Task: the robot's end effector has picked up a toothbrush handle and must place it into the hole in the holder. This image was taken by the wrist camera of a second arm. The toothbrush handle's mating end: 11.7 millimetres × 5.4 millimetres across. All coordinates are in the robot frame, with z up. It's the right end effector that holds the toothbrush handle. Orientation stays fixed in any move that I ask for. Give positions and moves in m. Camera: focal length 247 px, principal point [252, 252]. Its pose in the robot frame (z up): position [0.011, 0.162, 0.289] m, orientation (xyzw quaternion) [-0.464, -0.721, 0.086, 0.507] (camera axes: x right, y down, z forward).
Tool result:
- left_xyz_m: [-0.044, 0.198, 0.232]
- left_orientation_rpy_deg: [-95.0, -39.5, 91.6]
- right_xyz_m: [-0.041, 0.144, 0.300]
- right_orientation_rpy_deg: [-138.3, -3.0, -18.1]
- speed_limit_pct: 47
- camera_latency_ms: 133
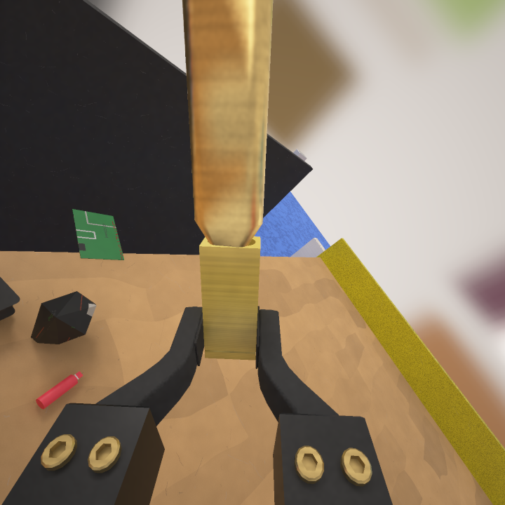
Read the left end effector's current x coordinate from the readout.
-0.044 m
